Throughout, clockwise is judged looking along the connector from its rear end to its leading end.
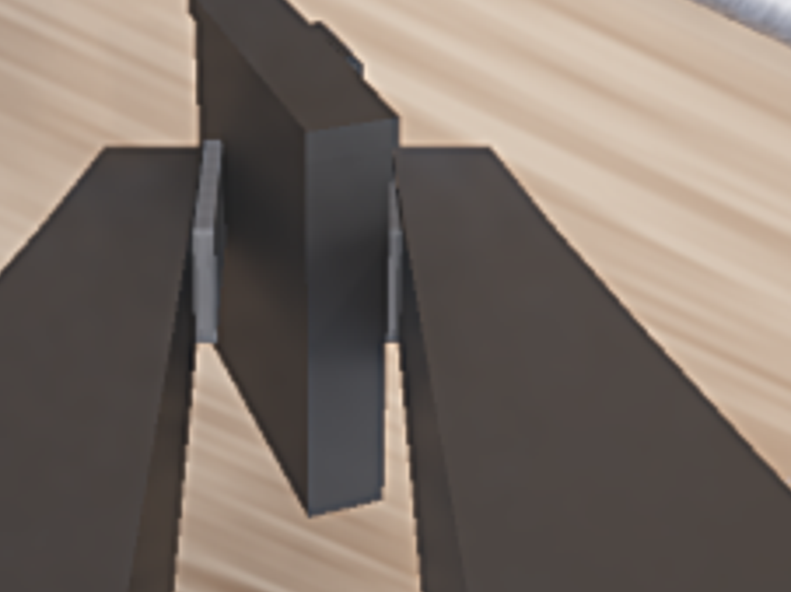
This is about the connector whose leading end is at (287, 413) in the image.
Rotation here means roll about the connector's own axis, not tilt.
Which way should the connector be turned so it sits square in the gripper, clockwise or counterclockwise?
clockwise
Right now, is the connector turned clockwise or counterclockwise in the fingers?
counterclockwise
